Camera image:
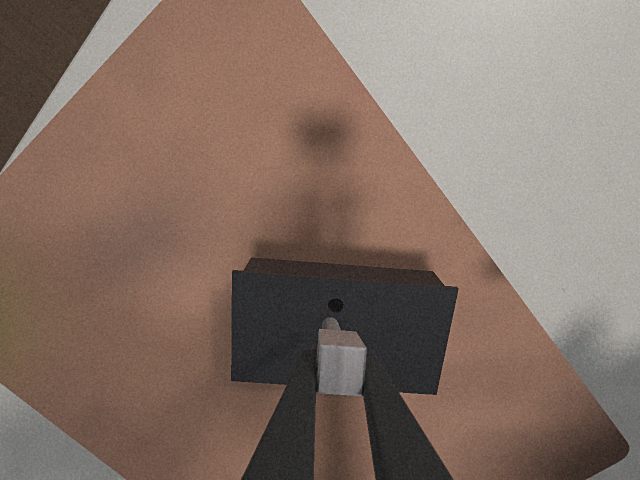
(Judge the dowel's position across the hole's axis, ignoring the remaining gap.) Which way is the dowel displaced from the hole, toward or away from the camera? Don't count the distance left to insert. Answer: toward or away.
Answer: toward

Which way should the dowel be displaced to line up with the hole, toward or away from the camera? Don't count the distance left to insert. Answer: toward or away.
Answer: away

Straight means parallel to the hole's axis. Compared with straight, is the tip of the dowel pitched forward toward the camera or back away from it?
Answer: The tip is pitched back away from the camera.

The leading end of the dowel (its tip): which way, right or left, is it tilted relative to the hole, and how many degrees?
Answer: Left, 2.4°

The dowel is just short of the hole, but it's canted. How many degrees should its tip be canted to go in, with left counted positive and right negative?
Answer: -2.4°

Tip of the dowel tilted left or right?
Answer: Left

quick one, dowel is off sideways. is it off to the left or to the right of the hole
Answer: to the left

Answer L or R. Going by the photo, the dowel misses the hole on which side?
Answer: L

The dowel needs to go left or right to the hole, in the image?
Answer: Right
